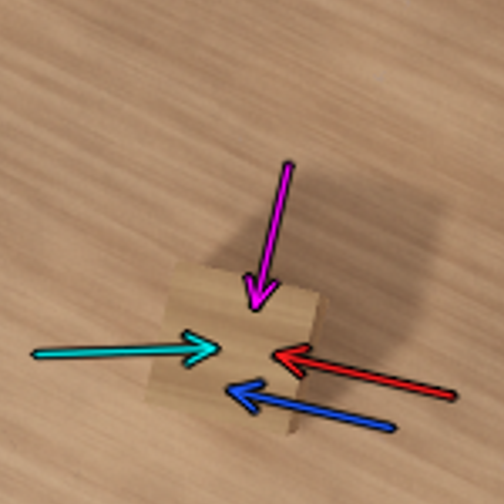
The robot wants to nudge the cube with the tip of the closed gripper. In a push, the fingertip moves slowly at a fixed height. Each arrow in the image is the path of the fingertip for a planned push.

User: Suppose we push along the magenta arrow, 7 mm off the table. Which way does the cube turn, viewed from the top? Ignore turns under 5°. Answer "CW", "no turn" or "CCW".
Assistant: no turn
